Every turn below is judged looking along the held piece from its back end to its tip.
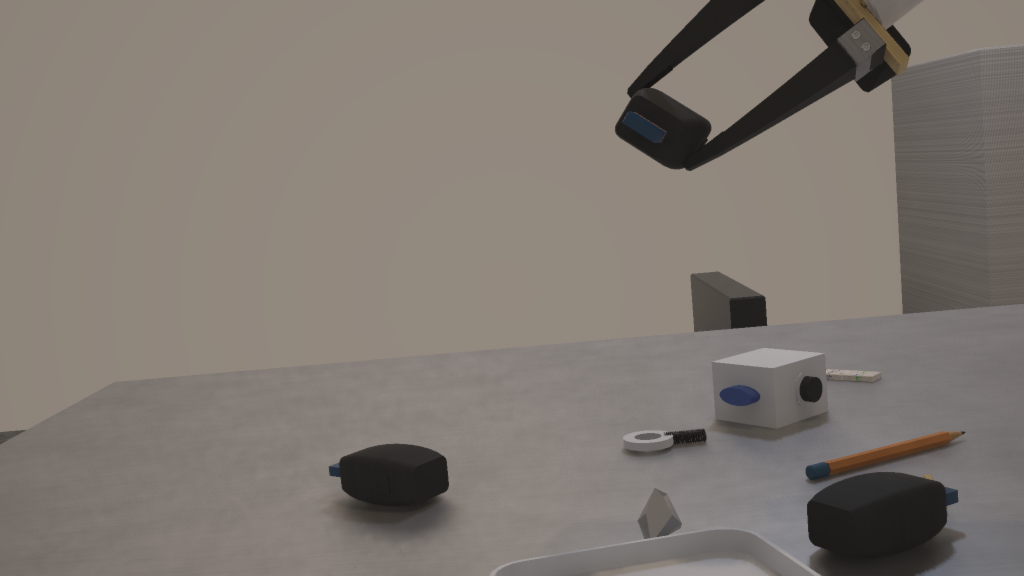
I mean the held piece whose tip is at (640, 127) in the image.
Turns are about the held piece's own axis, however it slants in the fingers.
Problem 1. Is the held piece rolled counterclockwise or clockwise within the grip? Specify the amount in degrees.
18.8° clockwise
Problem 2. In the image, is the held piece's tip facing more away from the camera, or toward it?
Toward
